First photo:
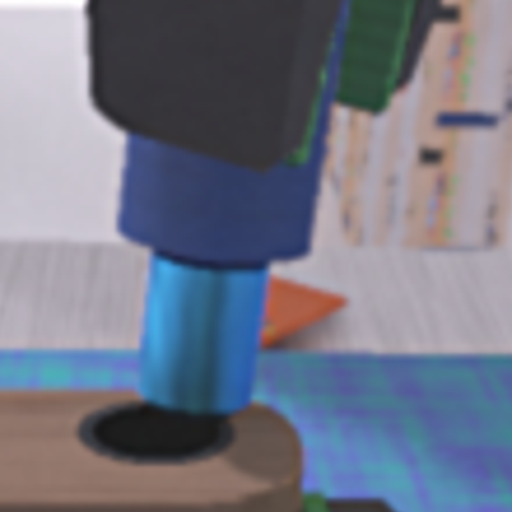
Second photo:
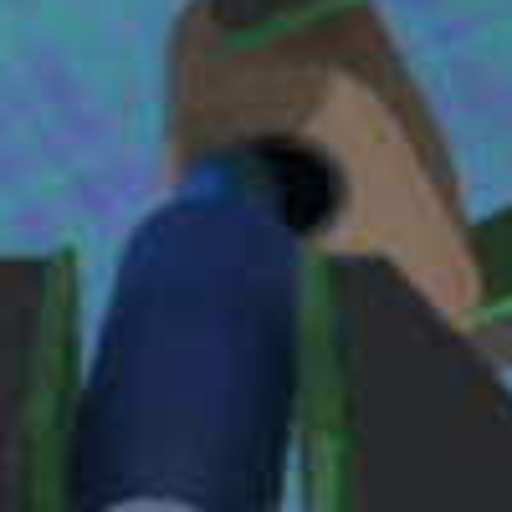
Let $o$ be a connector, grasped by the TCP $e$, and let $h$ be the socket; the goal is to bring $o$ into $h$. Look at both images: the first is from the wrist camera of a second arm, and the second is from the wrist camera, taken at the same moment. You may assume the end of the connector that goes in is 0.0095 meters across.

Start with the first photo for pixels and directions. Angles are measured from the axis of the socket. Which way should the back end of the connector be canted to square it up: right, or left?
It should be canted left.

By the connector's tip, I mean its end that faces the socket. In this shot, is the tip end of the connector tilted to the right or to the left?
It's tilted to the left.

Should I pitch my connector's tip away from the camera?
Yes.

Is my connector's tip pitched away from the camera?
No.

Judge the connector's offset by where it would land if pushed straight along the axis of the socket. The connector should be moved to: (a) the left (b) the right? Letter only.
a

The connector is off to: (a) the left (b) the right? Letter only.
b

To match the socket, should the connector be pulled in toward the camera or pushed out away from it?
Pulled in

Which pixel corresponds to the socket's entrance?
(156, 431)

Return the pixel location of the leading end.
(191, 409)

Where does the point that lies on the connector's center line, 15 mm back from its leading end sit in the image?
(214, 226)

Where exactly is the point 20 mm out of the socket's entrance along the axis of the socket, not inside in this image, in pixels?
(161, 183)

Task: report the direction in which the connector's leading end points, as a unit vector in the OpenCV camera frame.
[-0.10, 0.92, 0.39]

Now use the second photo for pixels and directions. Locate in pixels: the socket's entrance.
(277, 192)

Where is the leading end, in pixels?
(231, 186)

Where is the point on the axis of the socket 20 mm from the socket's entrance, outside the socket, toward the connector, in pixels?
(287, 338)

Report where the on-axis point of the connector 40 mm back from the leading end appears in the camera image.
(170, 496)

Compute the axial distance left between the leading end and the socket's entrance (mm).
0.6 mm

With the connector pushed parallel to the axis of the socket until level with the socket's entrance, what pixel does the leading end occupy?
(230, 182)

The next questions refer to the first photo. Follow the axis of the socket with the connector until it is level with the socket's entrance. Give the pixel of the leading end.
(190, 415)

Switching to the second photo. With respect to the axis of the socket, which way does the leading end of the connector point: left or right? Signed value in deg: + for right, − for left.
+7

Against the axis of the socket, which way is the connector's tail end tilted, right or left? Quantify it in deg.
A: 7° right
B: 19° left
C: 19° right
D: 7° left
D

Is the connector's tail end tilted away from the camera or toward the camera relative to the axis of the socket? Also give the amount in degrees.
toward, 3°
